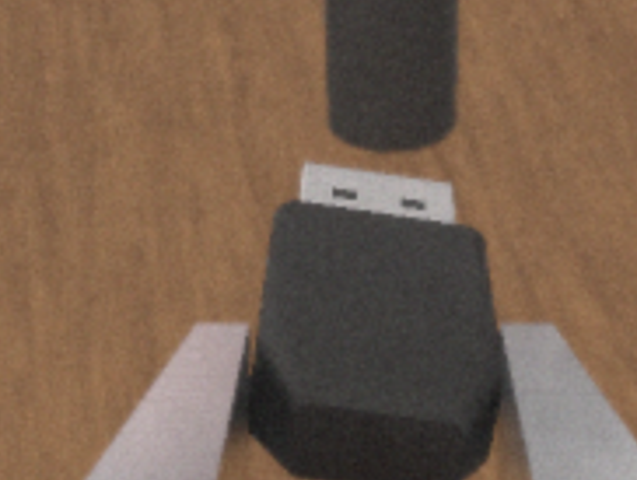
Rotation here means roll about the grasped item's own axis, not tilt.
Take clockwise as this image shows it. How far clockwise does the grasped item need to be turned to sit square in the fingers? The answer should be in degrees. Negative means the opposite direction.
-9

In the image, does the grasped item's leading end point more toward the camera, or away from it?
away

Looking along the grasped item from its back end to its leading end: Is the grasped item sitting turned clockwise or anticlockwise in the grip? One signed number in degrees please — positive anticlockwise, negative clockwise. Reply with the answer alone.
-9

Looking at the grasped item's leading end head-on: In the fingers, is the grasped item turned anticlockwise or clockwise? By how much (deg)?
9 degrees anticlockwise
